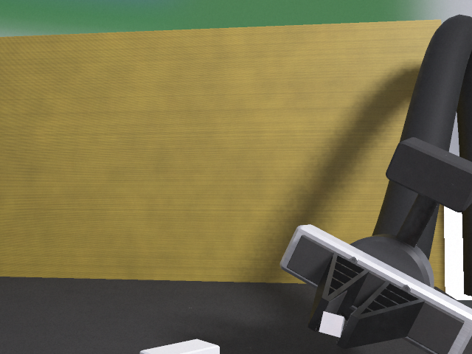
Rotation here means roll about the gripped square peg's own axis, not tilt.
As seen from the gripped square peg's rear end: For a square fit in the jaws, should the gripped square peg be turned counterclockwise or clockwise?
Counterclockwise
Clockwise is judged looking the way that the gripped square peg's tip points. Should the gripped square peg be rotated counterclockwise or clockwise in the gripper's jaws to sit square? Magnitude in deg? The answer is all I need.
16° counterclockwise
